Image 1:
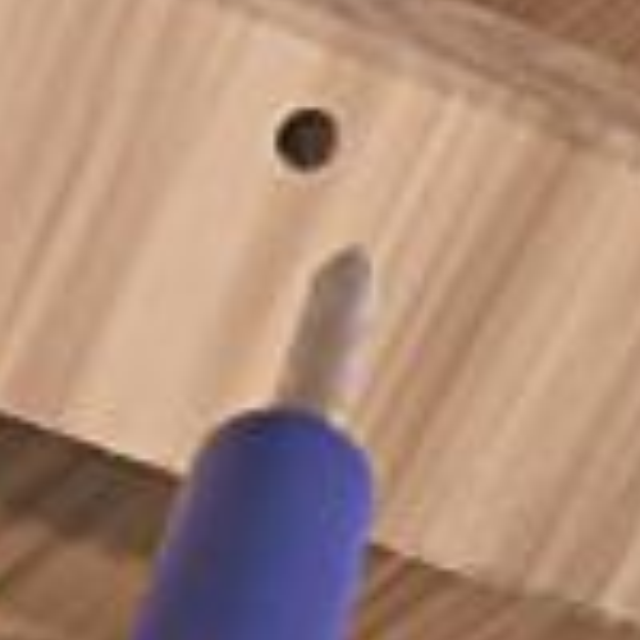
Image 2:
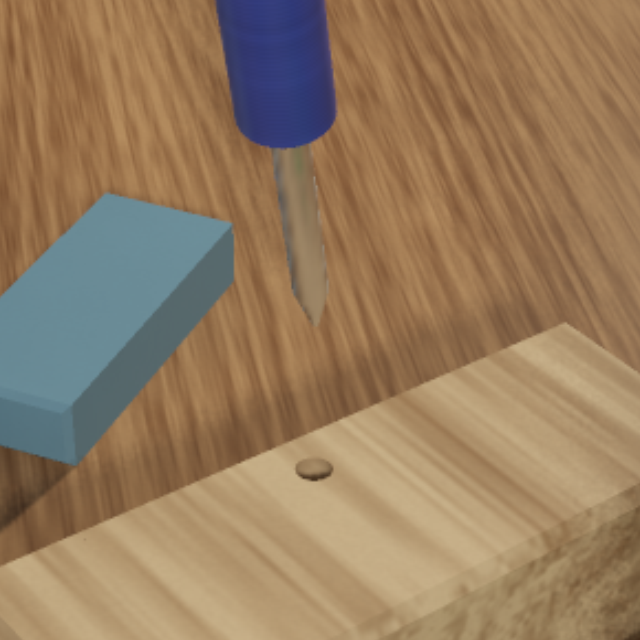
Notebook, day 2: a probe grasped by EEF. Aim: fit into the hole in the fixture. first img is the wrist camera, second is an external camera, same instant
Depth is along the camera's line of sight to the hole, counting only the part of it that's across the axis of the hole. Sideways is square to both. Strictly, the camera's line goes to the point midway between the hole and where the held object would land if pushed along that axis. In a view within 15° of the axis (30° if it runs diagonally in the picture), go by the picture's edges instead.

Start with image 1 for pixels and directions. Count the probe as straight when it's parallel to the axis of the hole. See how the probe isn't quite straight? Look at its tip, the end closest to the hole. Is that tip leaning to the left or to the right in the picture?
Right
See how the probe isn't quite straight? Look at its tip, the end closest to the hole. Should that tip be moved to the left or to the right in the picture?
Left
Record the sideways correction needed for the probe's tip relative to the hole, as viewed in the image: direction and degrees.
Left, 16°
